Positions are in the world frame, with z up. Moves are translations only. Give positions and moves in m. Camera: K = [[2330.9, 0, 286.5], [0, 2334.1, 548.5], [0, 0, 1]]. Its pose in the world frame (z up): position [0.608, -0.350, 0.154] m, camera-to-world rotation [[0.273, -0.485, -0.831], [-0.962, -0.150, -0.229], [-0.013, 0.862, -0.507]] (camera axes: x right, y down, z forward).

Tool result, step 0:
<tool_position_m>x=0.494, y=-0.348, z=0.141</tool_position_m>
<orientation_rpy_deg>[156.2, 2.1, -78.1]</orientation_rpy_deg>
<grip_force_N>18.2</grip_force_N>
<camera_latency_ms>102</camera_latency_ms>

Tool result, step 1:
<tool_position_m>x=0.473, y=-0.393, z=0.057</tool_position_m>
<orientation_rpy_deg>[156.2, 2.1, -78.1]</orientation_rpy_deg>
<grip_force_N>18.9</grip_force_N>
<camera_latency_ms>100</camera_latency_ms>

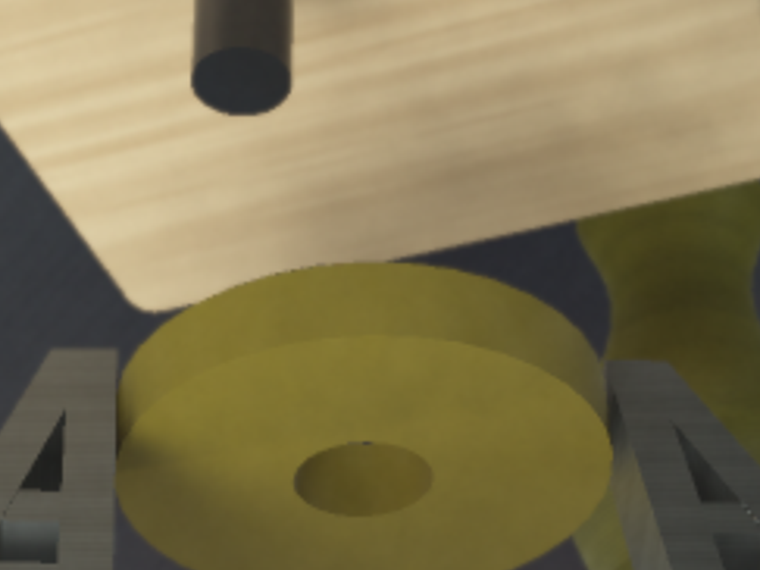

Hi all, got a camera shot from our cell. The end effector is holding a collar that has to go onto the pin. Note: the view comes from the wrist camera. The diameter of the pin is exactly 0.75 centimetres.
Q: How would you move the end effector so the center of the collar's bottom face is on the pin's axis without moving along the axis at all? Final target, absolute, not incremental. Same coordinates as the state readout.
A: x=0.482, y=-0.381, z=0.057
